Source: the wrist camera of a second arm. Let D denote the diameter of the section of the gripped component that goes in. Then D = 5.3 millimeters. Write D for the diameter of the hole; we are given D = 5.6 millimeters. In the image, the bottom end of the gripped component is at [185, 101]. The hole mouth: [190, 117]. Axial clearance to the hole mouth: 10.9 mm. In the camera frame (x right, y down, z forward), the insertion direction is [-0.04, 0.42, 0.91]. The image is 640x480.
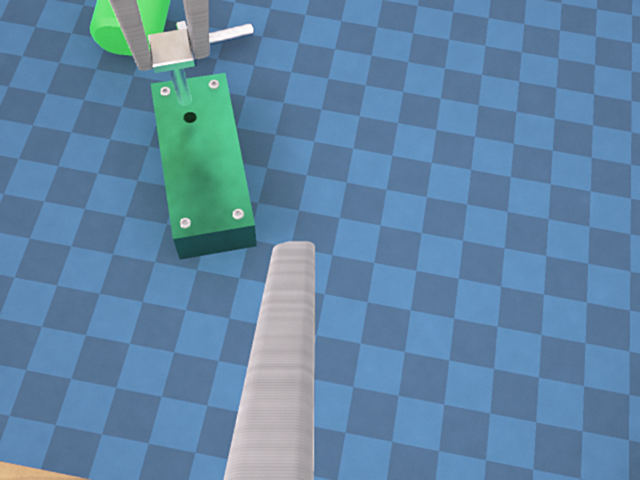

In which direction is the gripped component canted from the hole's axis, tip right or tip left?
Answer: right
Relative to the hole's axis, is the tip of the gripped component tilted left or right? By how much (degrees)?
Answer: right, 2.3°
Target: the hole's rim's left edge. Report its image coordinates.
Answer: [183, 118]
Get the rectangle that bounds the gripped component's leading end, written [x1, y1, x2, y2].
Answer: [179, 96, 190, 105]
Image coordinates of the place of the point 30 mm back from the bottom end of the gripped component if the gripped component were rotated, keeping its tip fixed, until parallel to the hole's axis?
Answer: [175, 51]
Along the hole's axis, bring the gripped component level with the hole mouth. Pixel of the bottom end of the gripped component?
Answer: [188, 117]
